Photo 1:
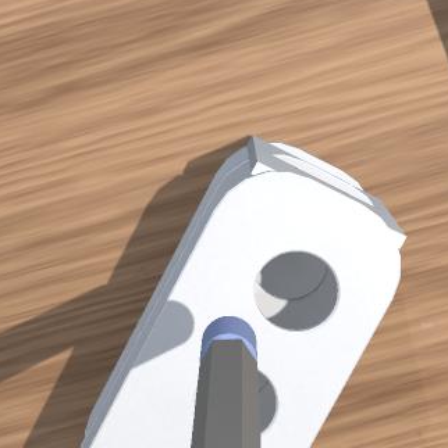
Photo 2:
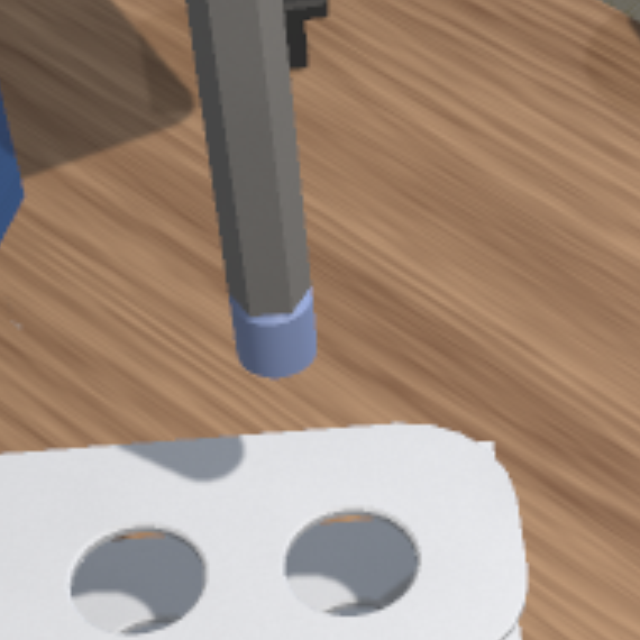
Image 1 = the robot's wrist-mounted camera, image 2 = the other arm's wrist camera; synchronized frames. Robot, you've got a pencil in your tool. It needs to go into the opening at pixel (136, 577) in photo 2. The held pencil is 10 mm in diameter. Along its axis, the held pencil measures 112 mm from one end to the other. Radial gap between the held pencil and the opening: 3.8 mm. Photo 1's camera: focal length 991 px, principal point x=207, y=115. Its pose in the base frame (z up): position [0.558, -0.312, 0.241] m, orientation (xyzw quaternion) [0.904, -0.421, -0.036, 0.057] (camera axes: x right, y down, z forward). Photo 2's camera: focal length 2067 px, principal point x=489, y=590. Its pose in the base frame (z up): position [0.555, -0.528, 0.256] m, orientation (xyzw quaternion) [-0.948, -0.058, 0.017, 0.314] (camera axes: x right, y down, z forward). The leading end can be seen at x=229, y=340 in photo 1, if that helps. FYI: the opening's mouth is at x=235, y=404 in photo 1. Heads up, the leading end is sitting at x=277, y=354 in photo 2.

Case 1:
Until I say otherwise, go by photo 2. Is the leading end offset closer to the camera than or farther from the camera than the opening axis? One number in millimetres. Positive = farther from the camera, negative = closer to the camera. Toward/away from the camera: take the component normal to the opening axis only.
10.3
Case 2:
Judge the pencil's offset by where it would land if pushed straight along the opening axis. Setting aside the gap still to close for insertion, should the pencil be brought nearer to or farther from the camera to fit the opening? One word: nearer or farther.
nearer
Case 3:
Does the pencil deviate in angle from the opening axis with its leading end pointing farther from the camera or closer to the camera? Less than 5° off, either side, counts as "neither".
neither
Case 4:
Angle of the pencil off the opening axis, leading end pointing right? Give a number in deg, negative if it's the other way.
0
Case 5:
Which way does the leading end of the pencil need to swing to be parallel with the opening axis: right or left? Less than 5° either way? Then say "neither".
neither
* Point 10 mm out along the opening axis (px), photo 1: x=236, y=425
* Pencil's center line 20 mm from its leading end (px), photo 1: x=227, y=384
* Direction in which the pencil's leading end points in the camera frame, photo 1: [0.03, -0.13, 0.99]
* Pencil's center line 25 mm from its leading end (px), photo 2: x=259, y=202
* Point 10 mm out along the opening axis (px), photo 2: x=126, y=530
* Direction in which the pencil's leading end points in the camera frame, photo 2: [0.00, 0.61, 0.79]
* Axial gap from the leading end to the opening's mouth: 26.8 mm
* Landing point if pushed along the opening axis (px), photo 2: x=293, y=491
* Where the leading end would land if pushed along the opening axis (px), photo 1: x=228, y=294
